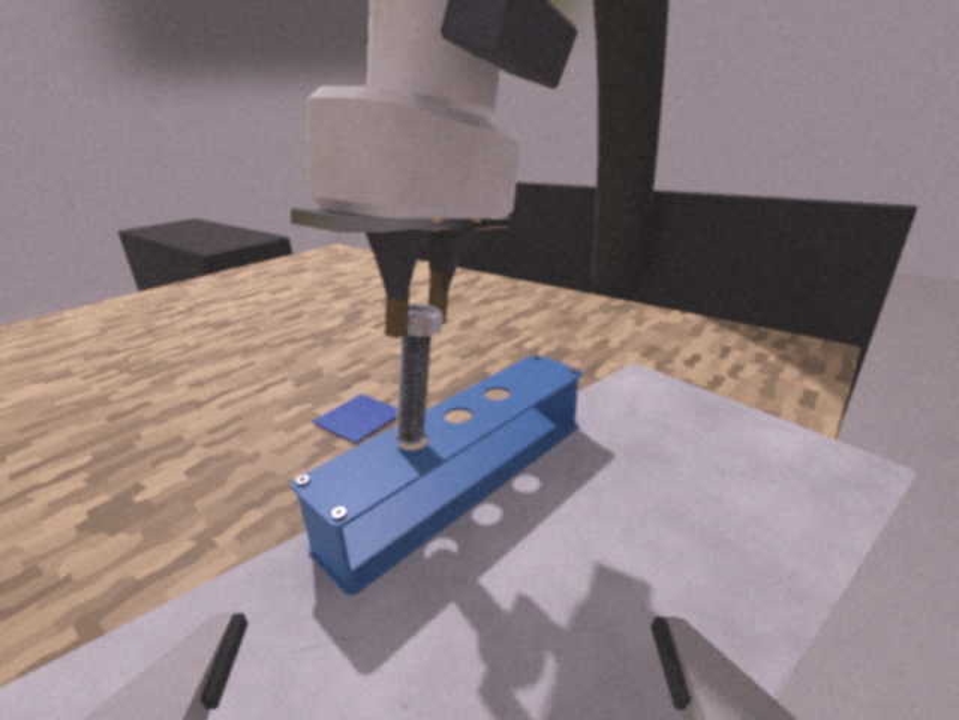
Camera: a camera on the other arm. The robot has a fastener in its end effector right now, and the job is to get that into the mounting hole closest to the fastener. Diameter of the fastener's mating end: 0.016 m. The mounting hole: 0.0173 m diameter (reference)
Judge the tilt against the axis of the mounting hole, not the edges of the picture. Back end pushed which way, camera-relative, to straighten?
Toward the camera.

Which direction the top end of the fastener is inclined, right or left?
It is inclined to the right.

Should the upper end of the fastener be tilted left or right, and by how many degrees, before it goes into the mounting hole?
Left, 9 degrees

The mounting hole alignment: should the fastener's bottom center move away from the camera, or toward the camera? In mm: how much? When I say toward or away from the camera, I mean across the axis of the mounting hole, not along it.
Away, 2.7 mm

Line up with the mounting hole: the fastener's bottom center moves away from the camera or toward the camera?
Away
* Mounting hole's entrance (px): (413, 440)
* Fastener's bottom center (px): (409, 437)
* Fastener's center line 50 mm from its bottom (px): (415, 350)
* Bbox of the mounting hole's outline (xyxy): [397, 431, 428, 449]
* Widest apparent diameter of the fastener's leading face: 27 px
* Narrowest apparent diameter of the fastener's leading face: 13 px
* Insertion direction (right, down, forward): [0.03, 0.90, 0.44]
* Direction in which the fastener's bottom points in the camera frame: [-0.10, 0.94, 0.33]
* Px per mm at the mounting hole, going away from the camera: 1.0
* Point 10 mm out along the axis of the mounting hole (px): (411, 425)
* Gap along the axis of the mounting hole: 3.8 mm
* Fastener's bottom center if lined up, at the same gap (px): (412, 434)
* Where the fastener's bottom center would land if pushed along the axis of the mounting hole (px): (410, 443)
